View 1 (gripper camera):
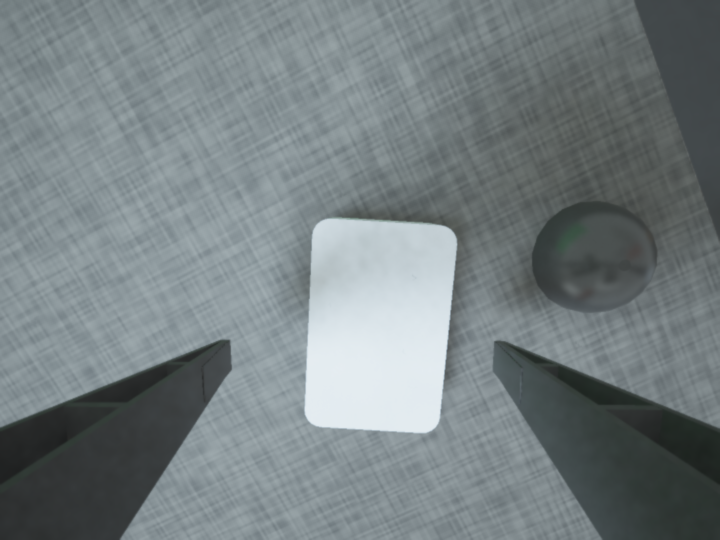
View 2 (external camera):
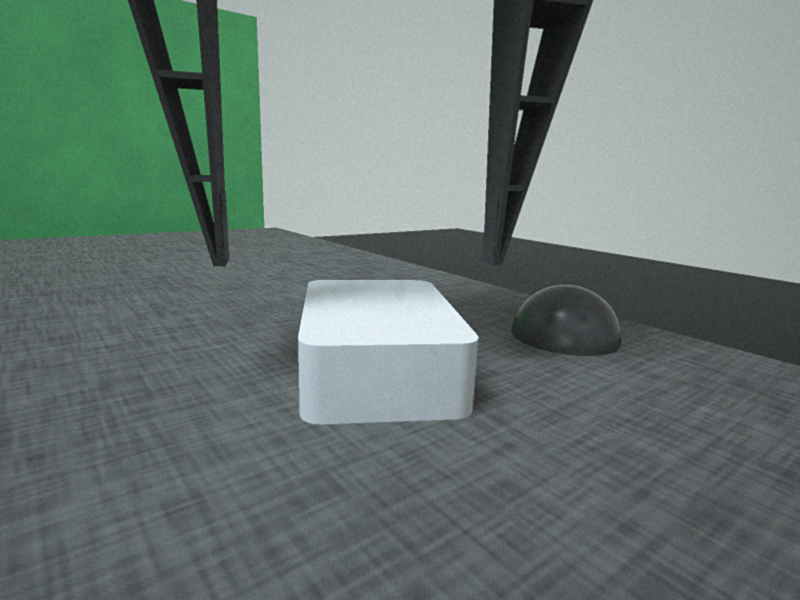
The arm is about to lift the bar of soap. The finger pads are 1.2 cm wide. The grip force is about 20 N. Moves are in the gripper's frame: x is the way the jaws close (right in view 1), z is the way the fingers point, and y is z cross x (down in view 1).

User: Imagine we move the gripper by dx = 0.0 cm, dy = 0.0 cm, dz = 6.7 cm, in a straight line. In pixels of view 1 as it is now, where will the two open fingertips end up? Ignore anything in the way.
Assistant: (272, 308) and (451, 309)

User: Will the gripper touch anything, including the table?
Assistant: Yes.

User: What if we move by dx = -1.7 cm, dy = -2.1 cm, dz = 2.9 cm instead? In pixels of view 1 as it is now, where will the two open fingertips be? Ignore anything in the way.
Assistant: (213, 283) and (435, 284)

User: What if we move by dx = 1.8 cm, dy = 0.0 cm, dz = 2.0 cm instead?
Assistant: (289, 336) and (519, 337)

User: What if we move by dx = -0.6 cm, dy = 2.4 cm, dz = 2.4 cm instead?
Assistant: (239, 386) and (458, 387)
